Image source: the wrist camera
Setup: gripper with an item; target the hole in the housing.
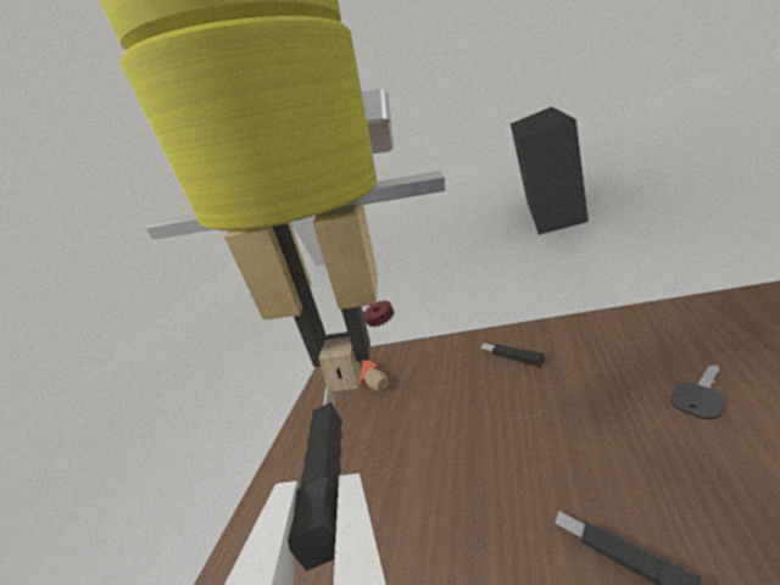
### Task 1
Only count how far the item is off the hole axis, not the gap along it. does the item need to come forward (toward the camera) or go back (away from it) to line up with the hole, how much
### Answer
back, 2 mm
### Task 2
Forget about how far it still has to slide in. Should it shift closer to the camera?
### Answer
No
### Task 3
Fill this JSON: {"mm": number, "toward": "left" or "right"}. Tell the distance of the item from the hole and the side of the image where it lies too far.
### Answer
{"mm": 2, "toward": "left"}
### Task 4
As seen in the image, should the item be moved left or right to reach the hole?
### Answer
Right
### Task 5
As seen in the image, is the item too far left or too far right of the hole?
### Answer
Too far left
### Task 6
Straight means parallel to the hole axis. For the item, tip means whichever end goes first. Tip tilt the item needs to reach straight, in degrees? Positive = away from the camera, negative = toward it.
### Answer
-7°
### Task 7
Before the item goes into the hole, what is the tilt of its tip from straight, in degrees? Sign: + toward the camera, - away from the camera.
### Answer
-7°
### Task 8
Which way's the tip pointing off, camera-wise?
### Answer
Away from the camera.
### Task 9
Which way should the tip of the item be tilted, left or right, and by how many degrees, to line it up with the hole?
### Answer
Right, 6 degrees
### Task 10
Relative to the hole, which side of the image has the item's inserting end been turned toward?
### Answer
Left
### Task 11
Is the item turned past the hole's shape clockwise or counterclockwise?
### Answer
counterclockwise
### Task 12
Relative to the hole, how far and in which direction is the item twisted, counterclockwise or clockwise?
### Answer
It's twisted 13° counterclockwise.
